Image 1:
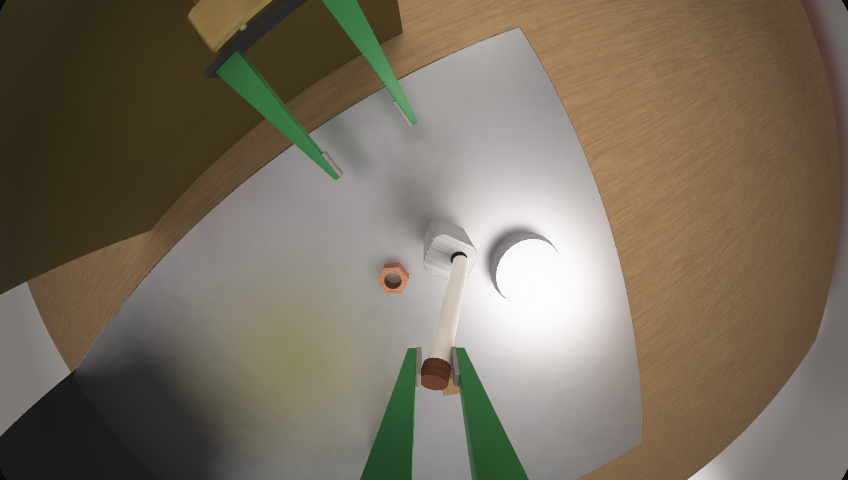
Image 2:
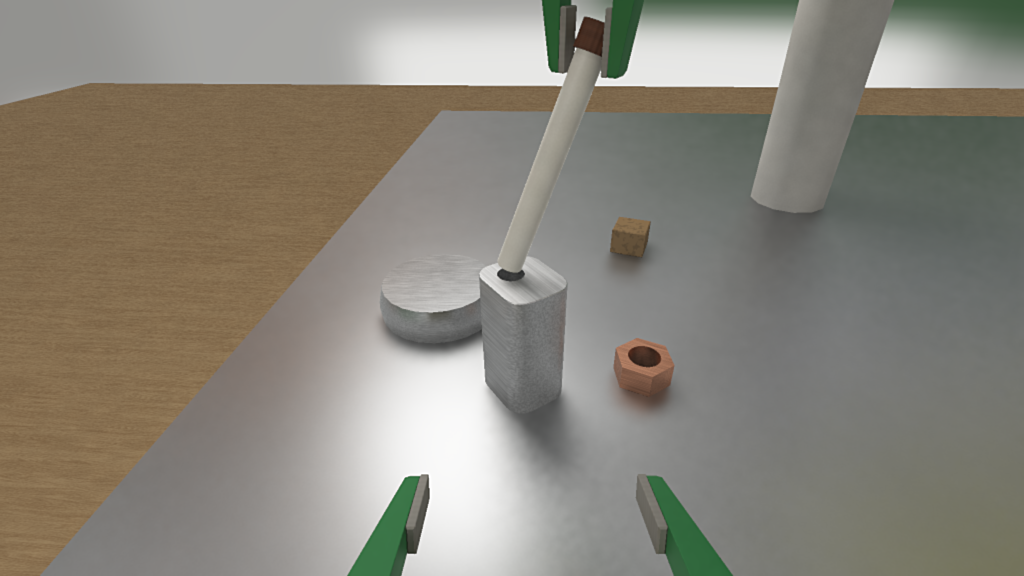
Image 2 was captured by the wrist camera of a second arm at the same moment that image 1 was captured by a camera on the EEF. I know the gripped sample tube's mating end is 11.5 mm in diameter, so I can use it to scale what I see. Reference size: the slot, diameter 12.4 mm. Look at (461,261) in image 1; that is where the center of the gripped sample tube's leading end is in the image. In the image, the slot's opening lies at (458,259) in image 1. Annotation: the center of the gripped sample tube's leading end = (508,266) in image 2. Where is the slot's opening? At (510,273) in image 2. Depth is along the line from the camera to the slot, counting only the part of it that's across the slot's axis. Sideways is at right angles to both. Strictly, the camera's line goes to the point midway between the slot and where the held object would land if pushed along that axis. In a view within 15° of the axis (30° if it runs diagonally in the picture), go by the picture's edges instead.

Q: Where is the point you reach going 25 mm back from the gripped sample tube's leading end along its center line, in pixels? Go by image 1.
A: (456,283)

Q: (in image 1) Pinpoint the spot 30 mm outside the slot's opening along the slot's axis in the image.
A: (464,274)

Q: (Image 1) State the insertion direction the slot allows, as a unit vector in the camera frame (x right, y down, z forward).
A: [0.00, -0.25, 0.97]

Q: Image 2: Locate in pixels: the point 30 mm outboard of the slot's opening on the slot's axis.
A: (509,211)

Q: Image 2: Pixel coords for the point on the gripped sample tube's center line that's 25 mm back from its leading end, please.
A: (528,215)

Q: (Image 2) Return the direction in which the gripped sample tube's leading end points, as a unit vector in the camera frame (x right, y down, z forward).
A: [-0.34, 0.85, 0.41]

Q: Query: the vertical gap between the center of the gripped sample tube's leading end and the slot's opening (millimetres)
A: 3

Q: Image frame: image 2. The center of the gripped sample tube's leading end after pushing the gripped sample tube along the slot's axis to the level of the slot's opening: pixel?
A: (509,272)

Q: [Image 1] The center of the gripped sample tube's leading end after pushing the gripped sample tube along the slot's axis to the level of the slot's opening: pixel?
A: (460,259)

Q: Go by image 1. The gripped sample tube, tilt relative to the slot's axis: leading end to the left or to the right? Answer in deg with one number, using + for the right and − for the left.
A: 18

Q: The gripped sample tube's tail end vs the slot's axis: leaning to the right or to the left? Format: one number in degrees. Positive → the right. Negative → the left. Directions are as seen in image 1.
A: -18

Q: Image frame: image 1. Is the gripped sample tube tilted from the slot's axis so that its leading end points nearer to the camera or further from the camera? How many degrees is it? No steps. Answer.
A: 12 degrees nearer

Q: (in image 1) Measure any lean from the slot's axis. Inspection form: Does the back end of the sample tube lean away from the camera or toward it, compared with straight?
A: The back end leans 12° away from the camera.

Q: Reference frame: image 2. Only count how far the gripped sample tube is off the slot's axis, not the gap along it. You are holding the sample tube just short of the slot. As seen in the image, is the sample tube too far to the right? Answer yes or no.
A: No
